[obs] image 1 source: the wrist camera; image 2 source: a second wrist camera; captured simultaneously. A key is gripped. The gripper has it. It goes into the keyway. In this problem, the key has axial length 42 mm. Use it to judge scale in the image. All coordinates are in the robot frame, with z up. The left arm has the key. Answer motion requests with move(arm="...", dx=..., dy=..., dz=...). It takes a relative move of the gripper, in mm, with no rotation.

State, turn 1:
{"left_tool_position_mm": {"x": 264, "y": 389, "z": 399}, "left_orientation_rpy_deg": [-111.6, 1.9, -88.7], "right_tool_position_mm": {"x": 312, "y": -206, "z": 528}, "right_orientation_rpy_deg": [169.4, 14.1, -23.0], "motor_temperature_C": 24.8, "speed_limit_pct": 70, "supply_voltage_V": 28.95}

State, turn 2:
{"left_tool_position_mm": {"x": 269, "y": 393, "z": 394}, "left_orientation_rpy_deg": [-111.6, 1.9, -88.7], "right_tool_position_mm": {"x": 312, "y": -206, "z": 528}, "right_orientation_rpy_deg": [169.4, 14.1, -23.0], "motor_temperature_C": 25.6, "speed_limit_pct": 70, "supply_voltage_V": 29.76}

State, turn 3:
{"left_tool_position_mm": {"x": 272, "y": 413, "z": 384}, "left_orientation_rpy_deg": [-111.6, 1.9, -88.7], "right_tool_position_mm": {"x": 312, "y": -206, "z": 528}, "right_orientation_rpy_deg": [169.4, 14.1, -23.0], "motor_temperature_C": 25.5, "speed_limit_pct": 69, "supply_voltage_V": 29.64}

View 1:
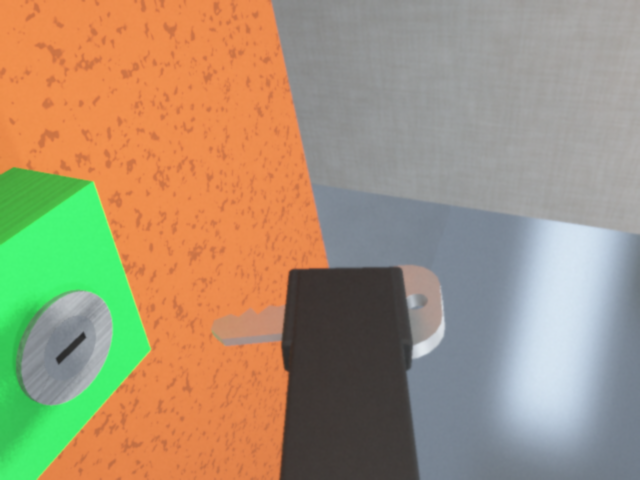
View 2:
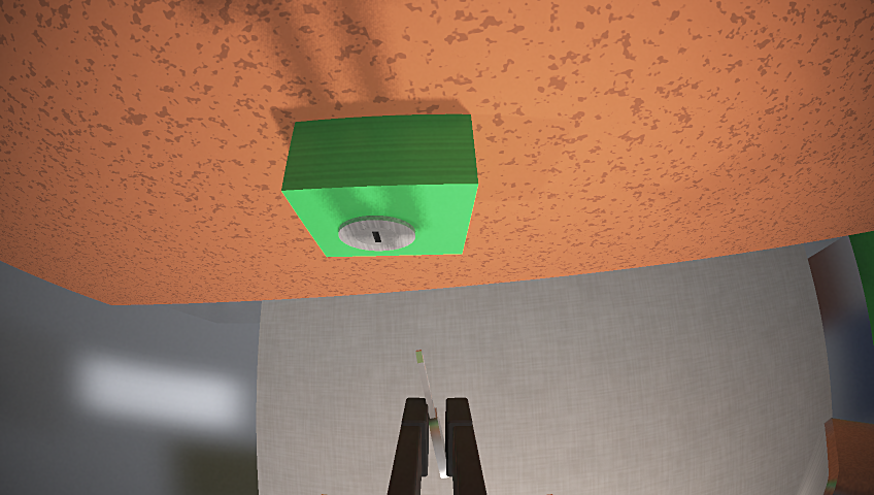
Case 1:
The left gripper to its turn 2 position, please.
move(arm="left", dx=-3, dy=-20, dz=10)
